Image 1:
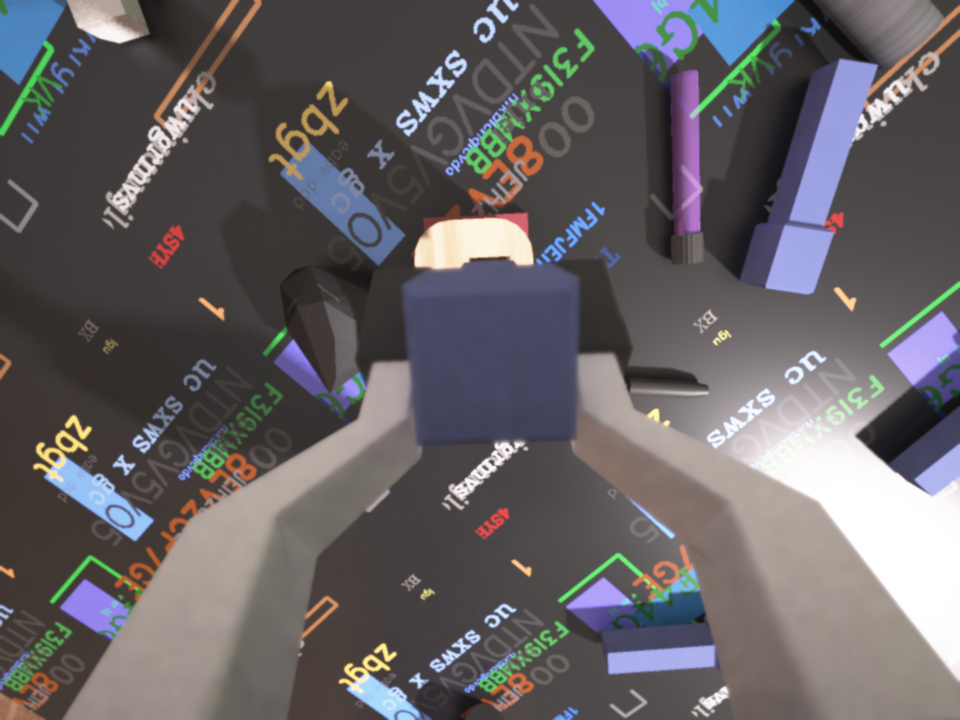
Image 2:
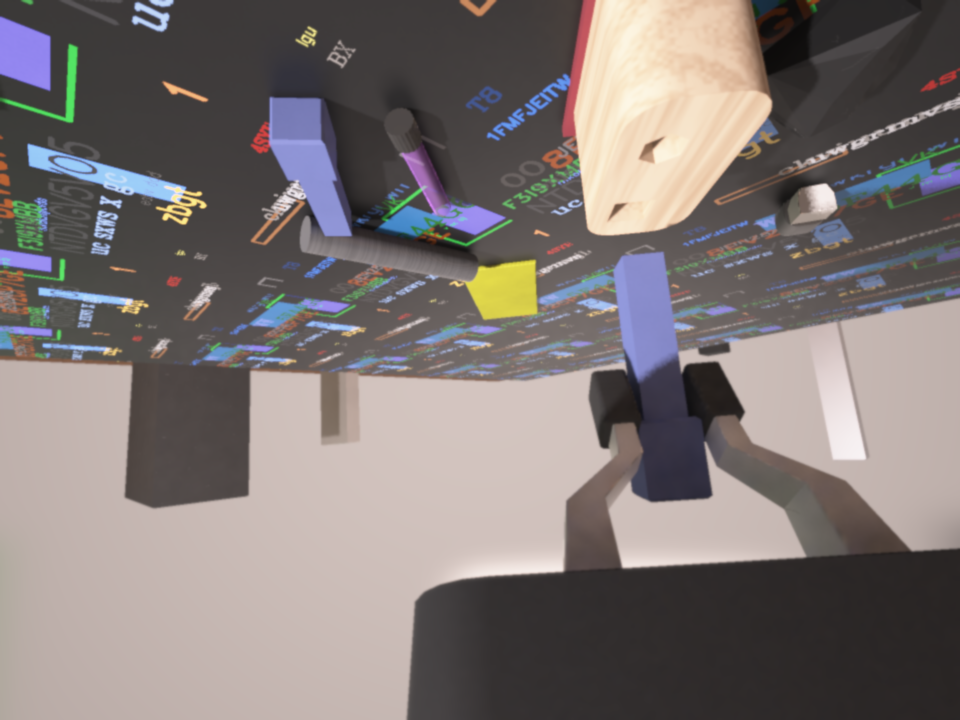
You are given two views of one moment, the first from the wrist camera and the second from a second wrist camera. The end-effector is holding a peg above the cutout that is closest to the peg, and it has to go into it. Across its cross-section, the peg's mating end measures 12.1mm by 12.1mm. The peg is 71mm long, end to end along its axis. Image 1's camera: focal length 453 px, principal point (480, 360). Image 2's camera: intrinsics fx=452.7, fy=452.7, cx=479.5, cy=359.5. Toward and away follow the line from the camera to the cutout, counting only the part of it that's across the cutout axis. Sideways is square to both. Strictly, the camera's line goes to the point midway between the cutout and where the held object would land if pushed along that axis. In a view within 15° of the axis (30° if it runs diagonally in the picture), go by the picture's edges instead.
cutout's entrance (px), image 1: (489, 278)
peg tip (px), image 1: (489, 285)
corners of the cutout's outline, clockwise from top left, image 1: (466, 257), (510, 255), (511, 299), (469, 301)
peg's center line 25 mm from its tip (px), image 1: (490, 300)
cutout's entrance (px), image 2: (630, 211)
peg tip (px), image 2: (637, 261)
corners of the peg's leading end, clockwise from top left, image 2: (622, 255), (663, 252), (650, 267), (613, 270)
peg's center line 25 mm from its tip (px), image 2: (648, 339)
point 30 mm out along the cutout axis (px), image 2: (642, 302)
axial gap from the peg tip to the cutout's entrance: 16.8 mm
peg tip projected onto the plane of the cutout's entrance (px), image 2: (630, 211)
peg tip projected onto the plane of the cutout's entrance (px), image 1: (489, 278)
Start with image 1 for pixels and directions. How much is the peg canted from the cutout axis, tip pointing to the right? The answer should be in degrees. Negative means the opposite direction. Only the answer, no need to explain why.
-0.1
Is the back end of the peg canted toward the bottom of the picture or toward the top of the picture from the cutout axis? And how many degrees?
0.1° down
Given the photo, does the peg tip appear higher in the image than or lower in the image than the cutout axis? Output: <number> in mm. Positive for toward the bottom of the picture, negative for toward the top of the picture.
0.0
